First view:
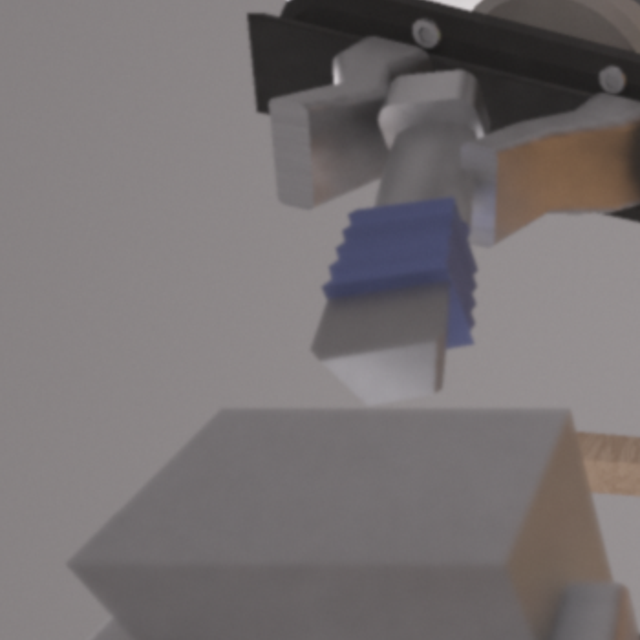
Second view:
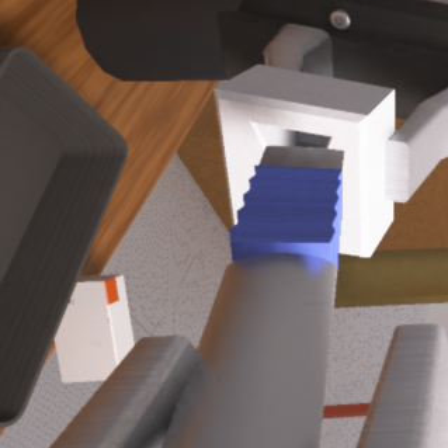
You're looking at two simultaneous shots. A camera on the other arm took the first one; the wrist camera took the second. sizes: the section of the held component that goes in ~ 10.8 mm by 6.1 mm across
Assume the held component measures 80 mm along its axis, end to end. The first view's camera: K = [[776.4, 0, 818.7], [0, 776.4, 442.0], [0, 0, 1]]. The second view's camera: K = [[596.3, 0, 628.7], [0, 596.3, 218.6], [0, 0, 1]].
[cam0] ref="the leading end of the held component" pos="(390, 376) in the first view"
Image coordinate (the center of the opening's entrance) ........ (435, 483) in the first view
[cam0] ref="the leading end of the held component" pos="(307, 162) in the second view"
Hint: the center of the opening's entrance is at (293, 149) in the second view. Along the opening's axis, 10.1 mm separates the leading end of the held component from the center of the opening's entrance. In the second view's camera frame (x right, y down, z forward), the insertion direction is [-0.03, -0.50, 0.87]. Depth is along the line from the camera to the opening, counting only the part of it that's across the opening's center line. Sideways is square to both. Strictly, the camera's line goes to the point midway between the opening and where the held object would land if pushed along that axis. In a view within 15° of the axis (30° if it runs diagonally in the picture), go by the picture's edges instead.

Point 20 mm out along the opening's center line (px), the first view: (512, 349)
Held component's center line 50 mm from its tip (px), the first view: (429, 172)
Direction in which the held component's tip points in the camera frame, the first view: [0.30, 0.61, -0.73]
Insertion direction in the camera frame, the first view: [0.00, 0.63, -0.78]
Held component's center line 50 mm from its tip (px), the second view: (254, 399)
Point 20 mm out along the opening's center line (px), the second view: (231, 204)
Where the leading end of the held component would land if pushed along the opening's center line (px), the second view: (332, 138)
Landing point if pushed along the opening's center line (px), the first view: (334, 449)

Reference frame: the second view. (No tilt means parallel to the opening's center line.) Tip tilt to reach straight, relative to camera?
12° toward the camera.

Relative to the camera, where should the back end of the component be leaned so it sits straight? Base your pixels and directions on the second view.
Away from the camera

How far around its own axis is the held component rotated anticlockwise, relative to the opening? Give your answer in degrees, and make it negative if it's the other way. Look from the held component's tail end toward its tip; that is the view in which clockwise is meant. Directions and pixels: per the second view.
-1

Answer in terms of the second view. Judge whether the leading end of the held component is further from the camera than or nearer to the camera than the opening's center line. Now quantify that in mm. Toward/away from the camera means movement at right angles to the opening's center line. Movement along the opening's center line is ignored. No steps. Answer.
Nearer, 7.0 mm

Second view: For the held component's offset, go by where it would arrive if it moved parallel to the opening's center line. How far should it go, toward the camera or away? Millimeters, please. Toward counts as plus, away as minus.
-7.0 mm
